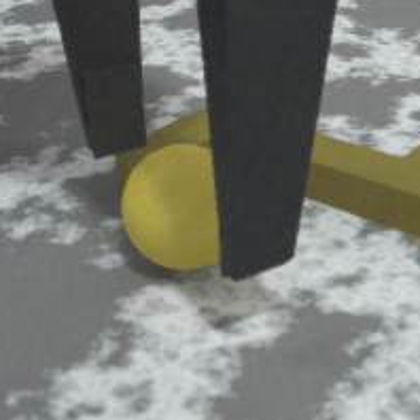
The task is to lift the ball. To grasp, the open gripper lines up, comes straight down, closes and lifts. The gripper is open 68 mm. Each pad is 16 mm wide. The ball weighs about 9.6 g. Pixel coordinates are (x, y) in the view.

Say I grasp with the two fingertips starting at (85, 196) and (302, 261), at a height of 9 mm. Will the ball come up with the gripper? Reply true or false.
true
